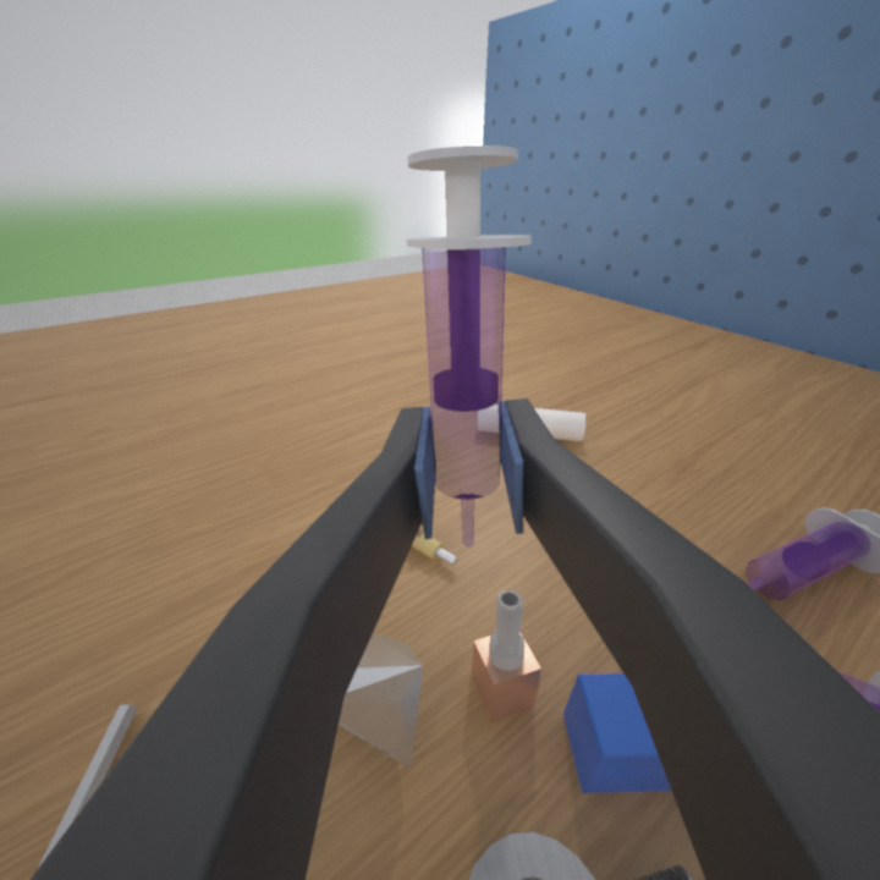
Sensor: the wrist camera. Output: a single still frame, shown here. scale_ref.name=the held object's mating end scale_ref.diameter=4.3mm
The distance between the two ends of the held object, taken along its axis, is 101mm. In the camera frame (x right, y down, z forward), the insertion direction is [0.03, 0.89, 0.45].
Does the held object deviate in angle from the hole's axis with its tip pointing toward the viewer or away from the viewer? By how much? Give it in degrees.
0 deg
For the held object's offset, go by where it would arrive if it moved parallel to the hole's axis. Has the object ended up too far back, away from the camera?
Yes
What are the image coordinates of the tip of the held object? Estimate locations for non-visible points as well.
(468, 543)
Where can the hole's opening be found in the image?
(509, 599)
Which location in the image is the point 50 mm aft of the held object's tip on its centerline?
(465, 393)
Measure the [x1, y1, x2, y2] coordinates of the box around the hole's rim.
[501, 592, 518, 605]
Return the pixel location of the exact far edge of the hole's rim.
(509, 592)
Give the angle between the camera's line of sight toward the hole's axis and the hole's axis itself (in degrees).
43 deg
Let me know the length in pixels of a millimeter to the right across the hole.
3.1
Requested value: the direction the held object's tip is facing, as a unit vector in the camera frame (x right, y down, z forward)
[0.04, 0.89, 0.45]
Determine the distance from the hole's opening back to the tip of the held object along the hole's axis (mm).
19.3 mm
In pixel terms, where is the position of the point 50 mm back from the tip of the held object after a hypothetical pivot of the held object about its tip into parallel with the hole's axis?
(468, 392)
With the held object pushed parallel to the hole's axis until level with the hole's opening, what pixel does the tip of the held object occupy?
(468, 588)
